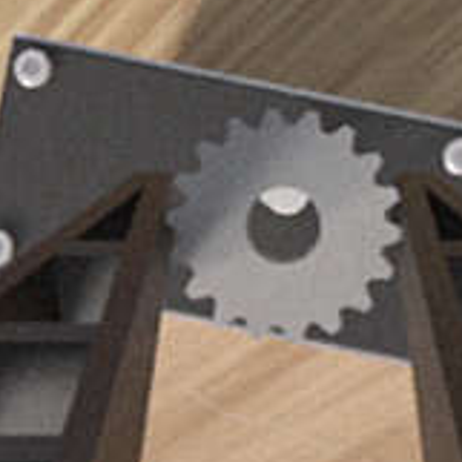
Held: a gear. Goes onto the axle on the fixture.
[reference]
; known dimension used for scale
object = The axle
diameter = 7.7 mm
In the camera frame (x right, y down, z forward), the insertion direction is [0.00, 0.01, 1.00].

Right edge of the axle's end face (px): (313,182)
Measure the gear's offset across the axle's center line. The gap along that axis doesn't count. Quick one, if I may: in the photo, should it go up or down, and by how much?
Up, 5.4 mm
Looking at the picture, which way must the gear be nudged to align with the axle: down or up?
Up
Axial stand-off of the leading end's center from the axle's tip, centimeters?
Unclear when looking along the axis: probably 1.40 to 3.10 cm. A look from the side would settle it.
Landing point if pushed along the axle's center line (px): (285,222)
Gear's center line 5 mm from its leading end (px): (283,224)
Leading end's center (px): (284,222)
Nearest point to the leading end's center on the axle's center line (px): (284,176)
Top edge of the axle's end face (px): (285,153)
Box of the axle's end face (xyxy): [256, 153, 313, 210]
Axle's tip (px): (285,182)
